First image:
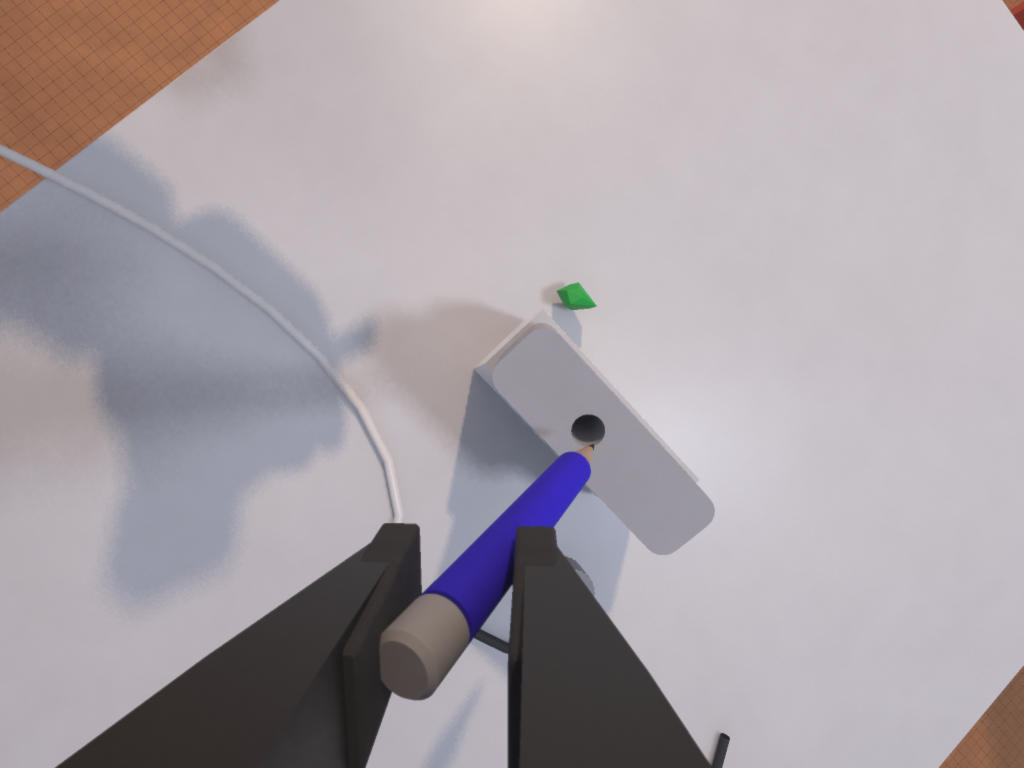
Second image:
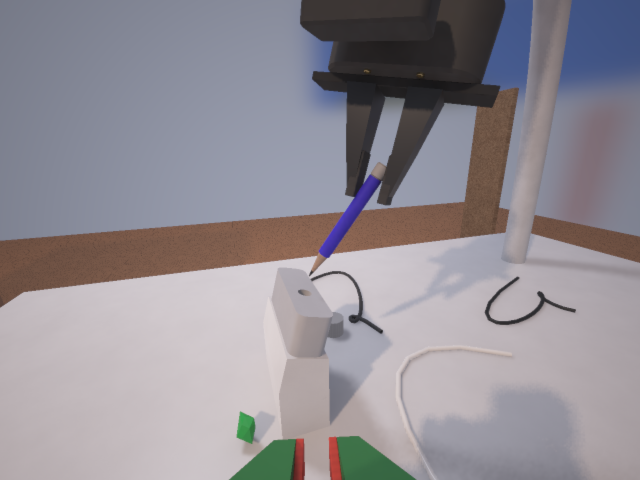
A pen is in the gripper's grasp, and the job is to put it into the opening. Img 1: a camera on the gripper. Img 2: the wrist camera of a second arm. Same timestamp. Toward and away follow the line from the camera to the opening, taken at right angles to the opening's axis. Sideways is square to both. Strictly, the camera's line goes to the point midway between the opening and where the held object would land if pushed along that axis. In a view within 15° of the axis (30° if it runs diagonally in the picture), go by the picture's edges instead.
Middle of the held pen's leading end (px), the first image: x=593, y=445
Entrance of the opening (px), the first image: x=588, y=430
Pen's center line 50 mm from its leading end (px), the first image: x=542, y=505
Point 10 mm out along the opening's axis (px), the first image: x=591, y=438
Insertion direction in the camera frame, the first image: [0.04, -0.18, 0.98]
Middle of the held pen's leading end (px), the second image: x=309, y=275
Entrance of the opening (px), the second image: x=304, y=292
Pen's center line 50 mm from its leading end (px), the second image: x=341, y=228
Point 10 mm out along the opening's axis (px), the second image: x=307, y=281
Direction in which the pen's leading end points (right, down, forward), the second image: [-0.52, 0.79, 0.33]
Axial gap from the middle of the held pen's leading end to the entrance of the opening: 15.3 mm
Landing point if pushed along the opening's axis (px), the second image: x=305, y=292
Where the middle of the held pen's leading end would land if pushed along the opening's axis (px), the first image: x=587, y=432
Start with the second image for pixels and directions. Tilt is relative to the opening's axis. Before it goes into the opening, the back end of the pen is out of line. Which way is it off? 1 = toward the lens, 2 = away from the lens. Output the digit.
1
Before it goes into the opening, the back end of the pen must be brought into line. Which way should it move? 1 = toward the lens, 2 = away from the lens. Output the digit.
2
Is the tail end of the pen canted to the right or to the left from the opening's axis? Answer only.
Right
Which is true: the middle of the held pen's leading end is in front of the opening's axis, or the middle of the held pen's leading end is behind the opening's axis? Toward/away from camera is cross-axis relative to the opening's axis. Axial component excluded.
Behind
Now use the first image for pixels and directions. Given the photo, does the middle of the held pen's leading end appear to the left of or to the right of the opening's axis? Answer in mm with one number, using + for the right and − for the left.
-0.4
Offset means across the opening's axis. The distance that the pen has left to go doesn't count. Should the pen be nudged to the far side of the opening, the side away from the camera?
No
